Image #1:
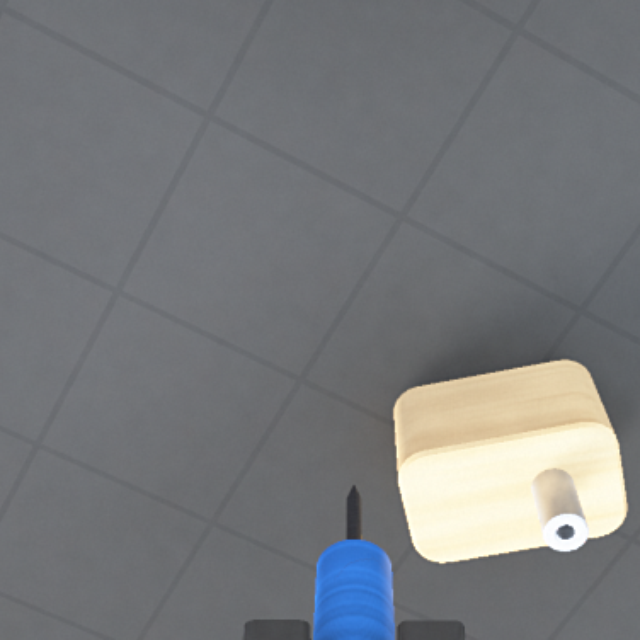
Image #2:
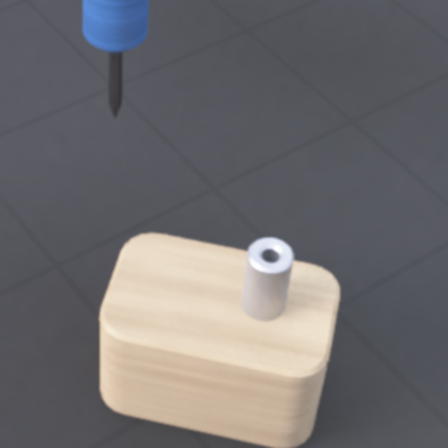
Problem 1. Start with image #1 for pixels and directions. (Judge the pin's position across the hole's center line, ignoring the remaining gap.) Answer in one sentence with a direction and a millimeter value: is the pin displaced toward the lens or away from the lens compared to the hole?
It is displaced 19.0 mm toward the lens.
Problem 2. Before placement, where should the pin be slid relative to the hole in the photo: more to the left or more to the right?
It should be slid more to the right.
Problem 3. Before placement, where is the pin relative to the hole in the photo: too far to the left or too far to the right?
It's too far to the left.
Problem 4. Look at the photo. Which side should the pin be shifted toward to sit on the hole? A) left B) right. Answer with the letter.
B
